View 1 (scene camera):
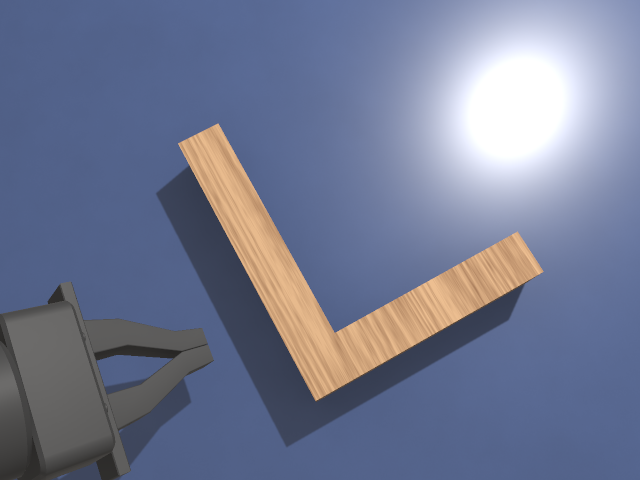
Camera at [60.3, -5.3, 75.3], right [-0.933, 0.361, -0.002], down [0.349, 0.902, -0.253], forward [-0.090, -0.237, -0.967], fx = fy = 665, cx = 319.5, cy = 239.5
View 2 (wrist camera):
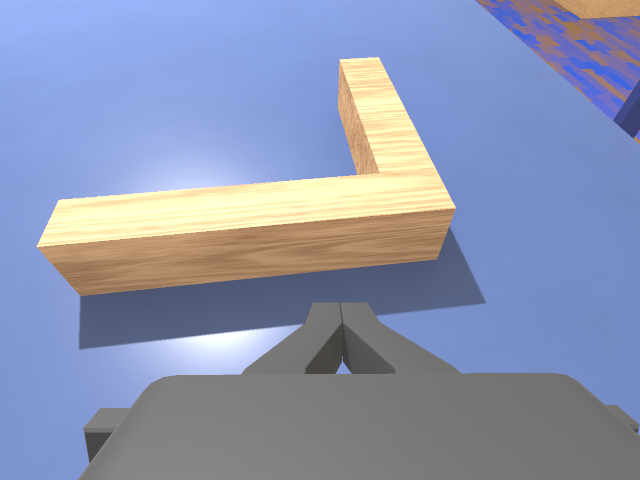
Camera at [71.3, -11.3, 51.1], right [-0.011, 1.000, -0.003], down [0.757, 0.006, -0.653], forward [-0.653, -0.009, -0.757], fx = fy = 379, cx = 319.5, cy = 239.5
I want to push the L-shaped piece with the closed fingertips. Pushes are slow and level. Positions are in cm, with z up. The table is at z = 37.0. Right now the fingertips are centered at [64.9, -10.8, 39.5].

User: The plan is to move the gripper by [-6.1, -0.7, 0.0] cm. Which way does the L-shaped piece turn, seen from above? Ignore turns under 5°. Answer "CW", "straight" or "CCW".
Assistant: straight

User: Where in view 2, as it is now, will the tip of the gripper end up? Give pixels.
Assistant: [320, 199]

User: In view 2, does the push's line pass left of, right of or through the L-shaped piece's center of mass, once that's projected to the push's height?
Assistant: Through it

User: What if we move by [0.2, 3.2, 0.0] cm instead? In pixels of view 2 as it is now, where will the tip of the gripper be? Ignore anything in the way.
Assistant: [433, 326]

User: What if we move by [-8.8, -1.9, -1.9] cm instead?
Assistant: [299, 190]
